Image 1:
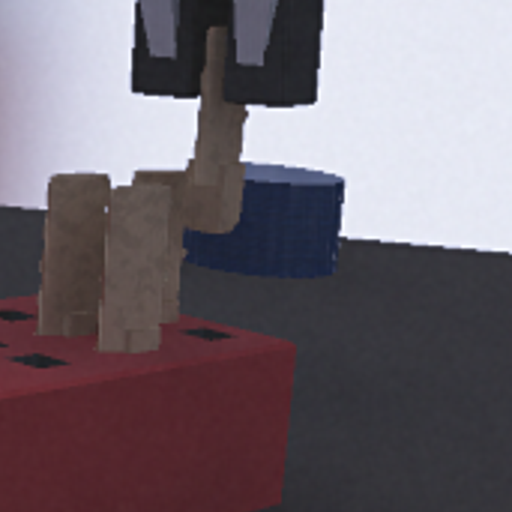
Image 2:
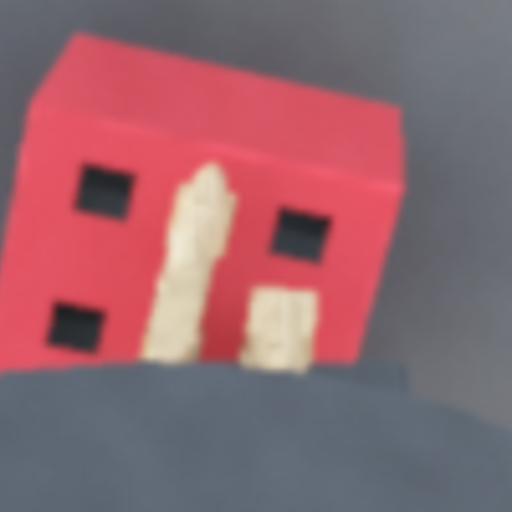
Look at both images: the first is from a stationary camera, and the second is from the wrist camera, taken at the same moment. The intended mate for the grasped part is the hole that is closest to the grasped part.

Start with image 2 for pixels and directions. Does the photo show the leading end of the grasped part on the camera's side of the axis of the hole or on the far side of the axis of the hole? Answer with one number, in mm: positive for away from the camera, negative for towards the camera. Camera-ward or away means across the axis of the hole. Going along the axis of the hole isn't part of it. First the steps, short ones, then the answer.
Image 2: leading end at (283, 310), hole at (300, 235)
Image 1: leading end at (208, 230), hole at (207, 334)
Let g be the gap along the axis, d the offset away from image 2's camera, and s the offset to the right in image 2
s ≈ -0.8 mm
In image 2 it looks 7.7 mm out along the axis: 0.46 g + 0.89 d + 0.01 s = 7.7
In image 1 it looks 14.8 mm out along the axis: 0.98 g - 0.17 d - 0.1 s = 14.8
Solving: g = 15.2 mm, d = 0.8 mm
=> 0.8
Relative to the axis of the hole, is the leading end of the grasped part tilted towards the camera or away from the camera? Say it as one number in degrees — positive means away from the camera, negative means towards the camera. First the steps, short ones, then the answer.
If it were straight, the grasped part would be seen about 30° from end-on
It's seen about 30° from end-on
Its rear end leans 30 - 30 = 0°
=> 0
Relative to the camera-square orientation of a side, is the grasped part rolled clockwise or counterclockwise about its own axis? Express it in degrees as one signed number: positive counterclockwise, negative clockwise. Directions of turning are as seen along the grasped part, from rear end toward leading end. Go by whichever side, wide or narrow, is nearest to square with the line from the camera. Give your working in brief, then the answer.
Across its leading end, its midline runs from (261, 309) to (305, 310)
Square to the camera, that would run from (261, 308) to (305, 311)
So it's rolled about 2° counterclockwise
=> 2
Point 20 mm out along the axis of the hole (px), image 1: (220, 197)
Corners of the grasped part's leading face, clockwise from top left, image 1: (187, 228), (202, 226), (230, 231), (215, 234)
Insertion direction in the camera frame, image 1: [-0.08, 0.99, 0.14]
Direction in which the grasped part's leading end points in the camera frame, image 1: [-0.11, 0.98, 0.15]
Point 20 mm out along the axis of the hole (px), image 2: (289, 328)
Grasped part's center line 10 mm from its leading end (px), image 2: (279, 363)
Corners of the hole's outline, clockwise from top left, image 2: (278, 204), (334, 216), (321, 266), (266, 254)
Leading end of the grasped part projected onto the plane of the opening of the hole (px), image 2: (292, 241)
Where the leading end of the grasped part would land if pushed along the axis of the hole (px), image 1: (199, 333)
